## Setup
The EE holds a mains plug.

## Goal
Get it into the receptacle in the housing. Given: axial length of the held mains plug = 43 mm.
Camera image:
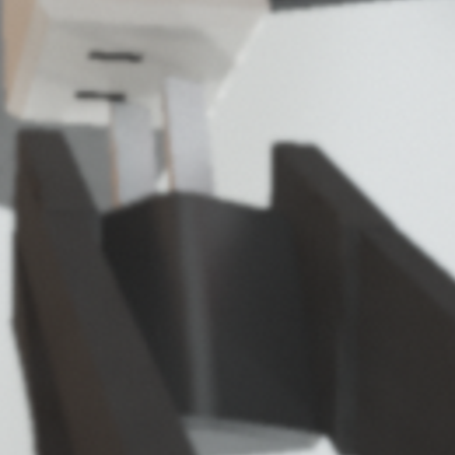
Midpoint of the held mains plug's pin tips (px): (154, 92)
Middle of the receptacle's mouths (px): (107, 77)
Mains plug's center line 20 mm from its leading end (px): (167, 244)
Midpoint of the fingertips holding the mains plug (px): (163, 235)
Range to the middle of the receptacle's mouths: 18.8 cm
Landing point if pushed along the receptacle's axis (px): (154, 87)
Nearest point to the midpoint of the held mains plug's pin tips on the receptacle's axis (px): (107, 82)
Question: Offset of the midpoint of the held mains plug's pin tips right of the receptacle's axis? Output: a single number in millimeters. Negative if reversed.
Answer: 6
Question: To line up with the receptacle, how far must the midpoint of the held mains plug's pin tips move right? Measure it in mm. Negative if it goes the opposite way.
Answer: -6
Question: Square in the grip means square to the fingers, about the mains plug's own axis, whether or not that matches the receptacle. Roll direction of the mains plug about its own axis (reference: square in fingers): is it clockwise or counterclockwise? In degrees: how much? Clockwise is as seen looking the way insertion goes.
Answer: 23 deg clockwise
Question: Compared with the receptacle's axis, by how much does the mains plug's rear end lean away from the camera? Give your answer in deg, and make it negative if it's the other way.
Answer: 5
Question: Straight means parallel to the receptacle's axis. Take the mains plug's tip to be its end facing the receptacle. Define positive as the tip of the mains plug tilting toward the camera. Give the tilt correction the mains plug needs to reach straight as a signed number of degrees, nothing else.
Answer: -5
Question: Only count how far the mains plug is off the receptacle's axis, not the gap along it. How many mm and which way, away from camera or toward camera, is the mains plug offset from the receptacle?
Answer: 4 mm away from the camera.
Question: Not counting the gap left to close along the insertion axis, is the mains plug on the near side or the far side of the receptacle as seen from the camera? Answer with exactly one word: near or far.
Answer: far
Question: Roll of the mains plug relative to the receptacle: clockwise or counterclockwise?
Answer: Clockwise
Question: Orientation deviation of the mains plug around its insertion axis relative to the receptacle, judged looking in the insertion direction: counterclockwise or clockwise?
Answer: clockwise
